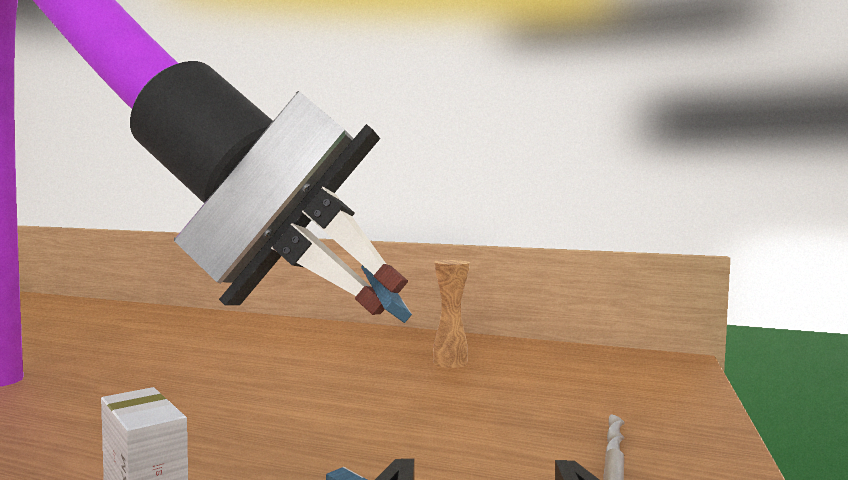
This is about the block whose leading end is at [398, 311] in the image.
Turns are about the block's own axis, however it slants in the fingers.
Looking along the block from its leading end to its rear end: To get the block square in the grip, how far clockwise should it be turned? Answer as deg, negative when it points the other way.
1
